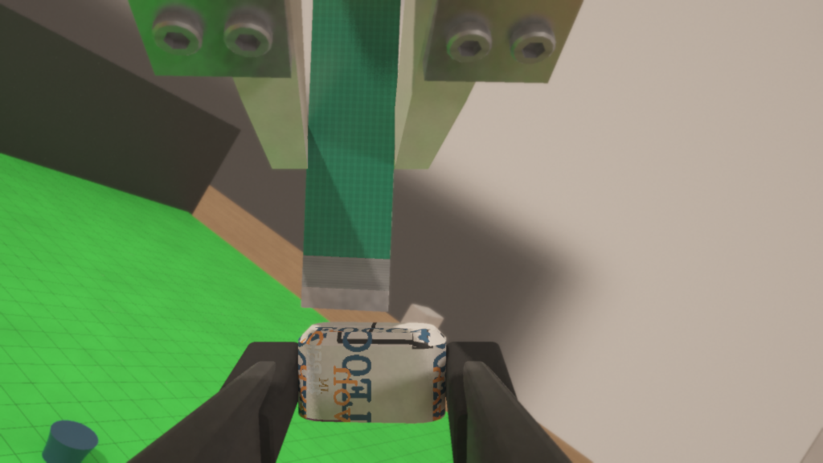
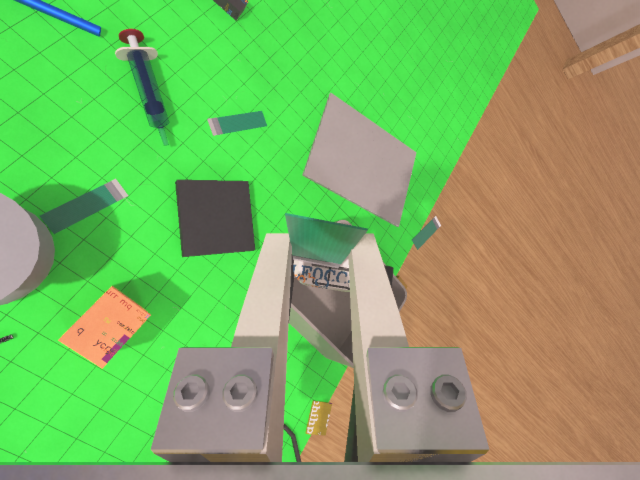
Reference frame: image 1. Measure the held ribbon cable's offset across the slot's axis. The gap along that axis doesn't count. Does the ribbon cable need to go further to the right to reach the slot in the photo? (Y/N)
Y
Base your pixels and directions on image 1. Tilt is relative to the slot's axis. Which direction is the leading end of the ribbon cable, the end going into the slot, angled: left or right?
left
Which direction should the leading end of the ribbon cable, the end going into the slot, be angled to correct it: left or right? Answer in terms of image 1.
right
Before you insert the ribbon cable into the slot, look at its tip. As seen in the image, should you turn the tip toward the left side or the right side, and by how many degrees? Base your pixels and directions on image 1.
The right side, 2 degrees
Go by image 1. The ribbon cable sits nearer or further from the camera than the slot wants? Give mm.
Further, 0.9 mm.
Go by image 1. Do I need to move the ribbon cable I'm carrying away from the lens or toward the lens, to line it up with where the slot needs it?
I need to move it toward the lens.
